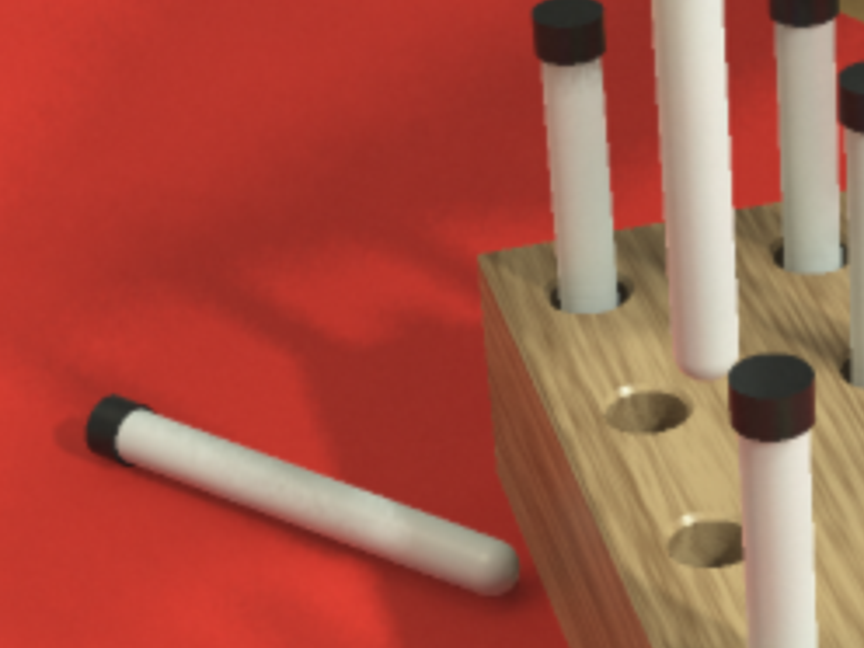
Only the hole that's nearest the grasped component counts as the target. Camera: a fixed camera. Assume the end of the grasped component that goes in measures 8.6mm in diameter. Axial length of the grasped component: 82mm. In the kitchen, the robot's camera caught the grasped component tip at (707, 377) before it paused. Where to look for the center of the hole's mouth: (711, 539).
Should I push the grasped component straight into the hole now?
Yes. It's lined up and straight, so guide it straight in.
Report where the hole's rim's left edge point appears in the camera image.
(666, 541)
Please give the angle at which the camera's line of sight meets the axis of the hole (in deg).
56°
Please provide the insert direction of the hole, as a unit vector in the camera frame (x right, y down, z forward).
[0.05, 0.82, 0.57]
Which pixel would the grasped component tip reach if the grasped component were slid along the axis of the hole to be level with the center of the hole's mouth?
(716, 535)
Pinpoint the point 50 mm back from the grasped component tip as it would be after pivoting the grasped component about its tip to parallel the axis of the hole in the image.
(688, 26)
